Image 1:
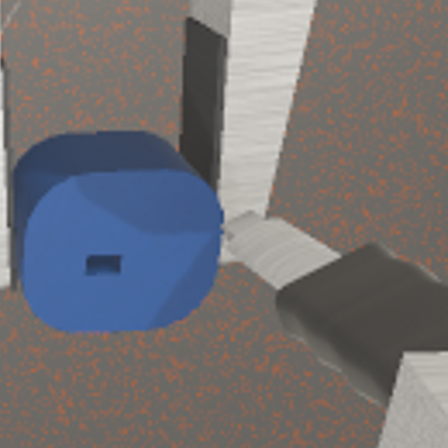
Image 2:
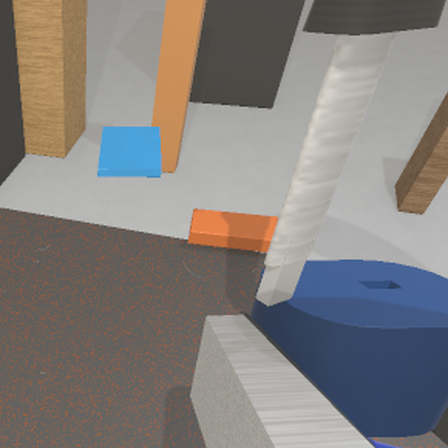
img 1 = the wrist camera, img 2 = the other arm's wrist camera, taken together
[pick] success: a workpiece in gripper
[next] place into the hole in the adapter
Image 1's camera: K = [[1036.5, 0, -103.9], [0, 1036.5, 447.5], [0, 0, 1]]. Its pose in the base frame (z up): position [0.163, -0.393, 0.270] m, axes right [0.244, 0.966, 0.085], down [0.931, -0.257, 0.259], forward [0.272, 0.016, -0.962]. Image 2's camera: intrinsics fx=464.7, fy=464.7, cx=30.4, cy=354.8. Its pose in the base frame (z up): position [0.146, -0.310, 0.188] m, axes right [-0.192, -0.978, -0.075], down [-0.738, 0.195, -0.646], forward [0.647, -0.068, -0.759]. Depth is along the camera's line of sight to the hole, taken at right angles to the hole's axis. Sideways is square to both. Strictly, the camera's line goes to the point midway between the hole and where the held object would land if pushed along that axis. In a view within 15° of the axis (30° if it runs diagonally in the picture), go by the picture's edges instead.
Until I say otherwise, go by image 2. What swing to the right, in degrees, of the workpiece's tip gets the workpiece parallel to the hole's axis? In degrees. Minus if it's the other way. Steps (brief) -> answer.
Tip at (273, 298)
20 mm back along its center line: (336, 121)
If it were straight, that would be at (323, 117)
The difference has a component of 16.2 px to the right
At about 11.62 px/mm, that's 16.2 / 11.62 = 1.4 mm
Its rear end leans asin(1.4 / 20) = 4° that way, so its tip points to the left
=> 4
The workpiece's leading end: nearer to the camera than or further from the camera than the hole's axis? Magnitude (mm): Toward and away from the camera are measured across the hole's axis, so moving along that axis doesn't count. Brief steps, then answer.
Image 2: tip at (273, 298), hole at (380, 284)
Image 1: tip at (237, 224), hole at (103, 264)
Let g be the gap along the axis, d the offset away from image 2's camera, and s the offset to the right in image 2
s ≈ -10.7 mm
In image 2 it looks -4.1 mm out along the axis: 0.94 g + 0.33 d + 0.02 s = -4.1
In image 1 it looks 16.0 mm across the axis (right is positive): -0.89 d - 0.45 s = 16.0
Solving: g = 0.3 mm, d = -12.6 mm
=> nearer, 12.6 mm
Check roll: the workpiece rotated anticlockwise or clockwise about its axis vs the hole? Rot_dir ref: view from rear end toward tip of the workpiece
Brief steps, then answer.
Across its tip, its midline runs from (267, 294) to (279, 302)
Matched to the hole, that would run from (270, 294) to (276, 303)
So it's rolled about 26° anticlockwise
=> anticlockwise
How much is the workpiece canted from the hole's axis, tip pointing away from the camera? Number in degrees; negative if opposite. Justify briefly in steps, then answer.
If it were straight, the workpiece would be seen about 67° from end-on
It's seen about 61° from end-on
Its rear end leans 67 - 61 = 6° nearer to the camera, so its tip points further from the camera
=> 6
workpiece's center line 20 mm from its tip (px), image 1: (304, 269)
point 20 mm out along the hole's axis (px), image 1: (144, 339)
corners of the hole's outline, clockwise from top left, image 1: (86, 256), (122, 254), (120, 273), (84, 275)
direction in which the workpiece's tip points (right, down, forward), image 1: [-0.05, -0.43, 0.90]
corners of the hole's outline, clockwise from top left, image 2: (357, 281), (391, 280), (403, 288), (368, 288)
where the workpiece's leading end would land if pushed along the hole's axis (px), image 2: (272, 301)
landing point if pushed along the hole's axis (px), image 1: (236, 223)
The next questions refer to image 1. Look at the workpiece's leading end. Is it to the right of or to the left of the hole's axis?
right
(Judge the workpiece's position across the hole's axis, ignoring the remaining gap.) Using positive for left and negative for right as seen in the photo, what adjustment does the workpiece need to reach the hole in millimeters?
+15.7 mm
